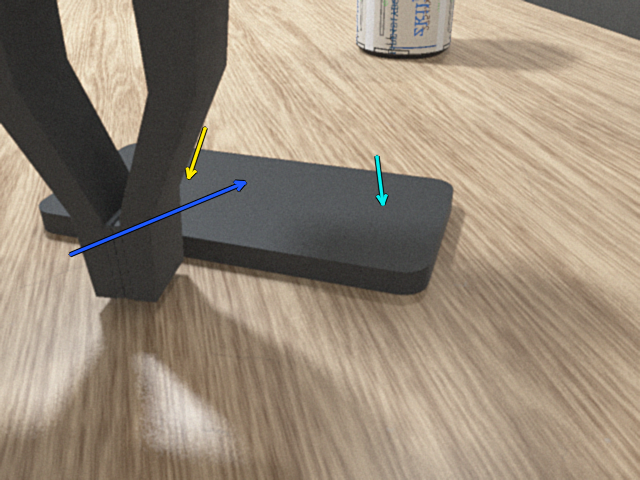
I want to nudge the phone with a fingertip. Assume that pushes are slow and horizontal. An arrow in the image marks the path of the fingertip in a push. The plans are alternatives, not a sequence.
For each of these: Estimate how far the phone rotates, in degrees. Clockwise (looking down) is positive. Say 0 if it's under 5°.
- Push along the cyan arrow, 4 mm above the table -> 21
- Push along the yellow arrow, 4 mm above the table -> -17
